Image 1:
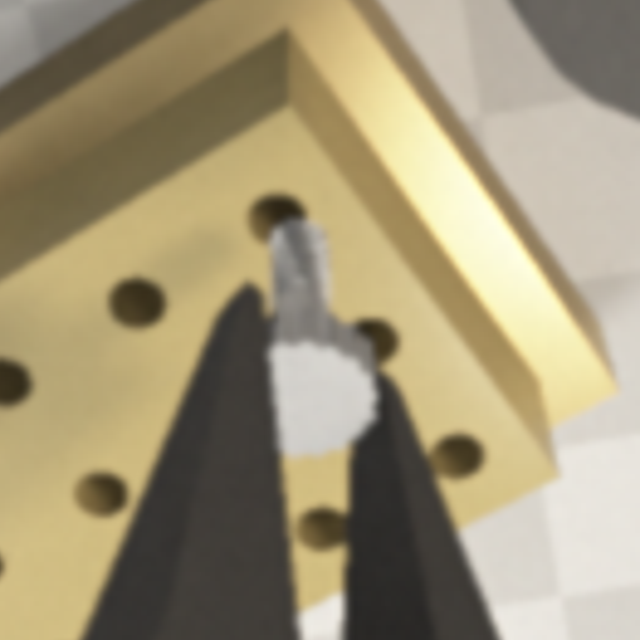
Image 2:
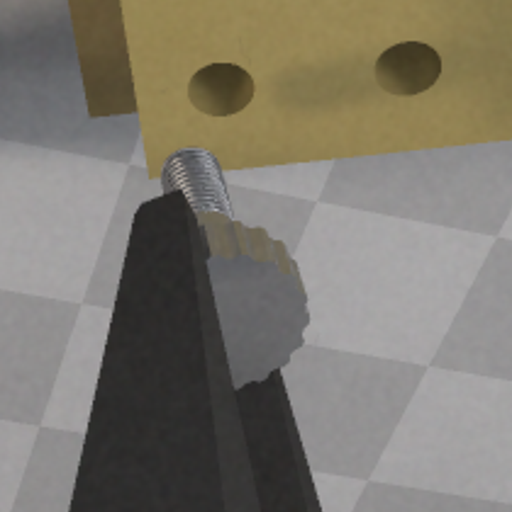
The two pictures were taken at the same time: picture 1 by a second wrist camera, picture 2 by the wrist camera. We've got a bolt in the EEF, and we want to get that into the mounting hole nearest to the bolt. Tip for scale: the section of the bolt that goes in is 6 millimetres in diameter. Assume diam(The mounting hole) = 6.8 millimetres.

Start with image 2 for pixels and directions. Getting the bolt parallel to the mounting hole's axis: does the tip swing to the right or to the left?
right
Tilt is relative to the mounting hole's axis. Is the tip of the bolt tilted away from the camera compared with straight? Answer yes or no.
yes
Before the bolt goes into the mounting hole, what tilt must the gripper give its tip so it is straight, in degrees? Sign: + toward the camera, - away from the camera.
+7°
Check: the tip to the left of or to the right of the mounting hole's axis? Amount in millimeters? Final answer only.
3.6 mm left
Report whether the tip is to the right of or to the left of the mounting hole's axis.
left
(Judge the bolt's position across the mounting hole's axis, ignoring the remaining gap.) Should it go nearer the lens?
Yes
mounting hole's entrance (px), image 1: (277, 219)
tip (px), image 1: (300, 241)
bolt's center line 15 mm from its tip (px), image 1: (300, 334)
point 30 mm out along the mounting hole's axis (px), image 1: (278, 367)
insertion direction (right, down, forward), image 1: [-0.01, -0.52, 0.86]
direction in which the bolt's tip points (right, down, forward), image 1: [0.01, -0.64, 0.77]
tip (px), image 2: (190, 171)
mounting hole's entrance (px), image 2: (220, 89)
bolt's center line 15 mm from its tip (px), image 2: (210, 259)
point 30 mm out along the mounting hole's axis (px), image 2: (239, 294)
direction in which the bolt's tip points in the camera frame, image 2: [-0.11, -0.52, 0.85]
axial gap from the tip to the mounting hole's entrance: 10.7 mm
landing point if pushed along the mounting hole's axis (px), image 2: (186, 104)
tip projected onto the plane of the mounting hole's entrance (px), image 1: (298, 193)
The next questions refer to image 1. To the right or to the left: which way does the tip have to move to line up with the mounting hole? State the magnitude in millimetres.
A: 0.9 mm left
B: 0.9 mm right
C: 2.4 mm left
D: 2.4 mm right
C
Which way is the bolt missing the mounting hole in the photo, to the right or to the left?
It's missing it to the right.
